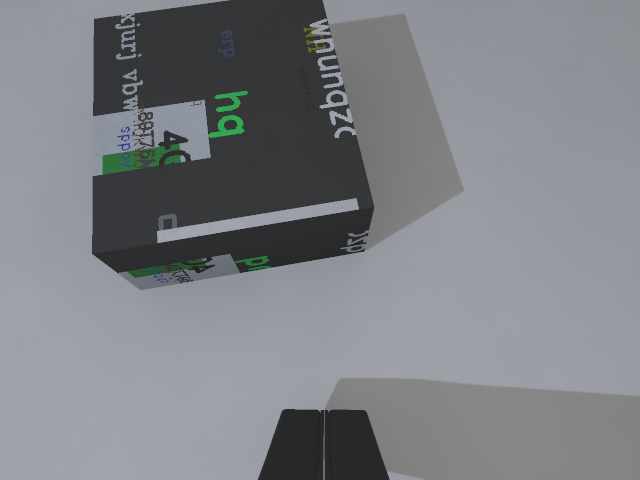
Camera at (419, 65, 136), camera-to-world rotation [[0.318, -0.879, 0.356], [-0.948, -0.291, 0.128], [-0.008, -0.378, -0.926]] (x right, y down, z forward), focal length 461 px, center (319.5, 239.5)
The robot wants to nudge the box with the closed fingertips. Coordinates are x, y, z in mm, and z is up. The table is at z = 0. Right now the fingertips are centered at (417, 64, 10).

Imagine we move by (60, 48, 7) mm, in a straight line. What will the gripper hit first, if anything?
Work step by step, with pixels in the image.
Path of the gripper's tip: (324, 439) to (234, 173)
Height above the table: 10 mm to 17 mm
After 43 mm, a finger hits the box at (233, 250).
Answer: The box
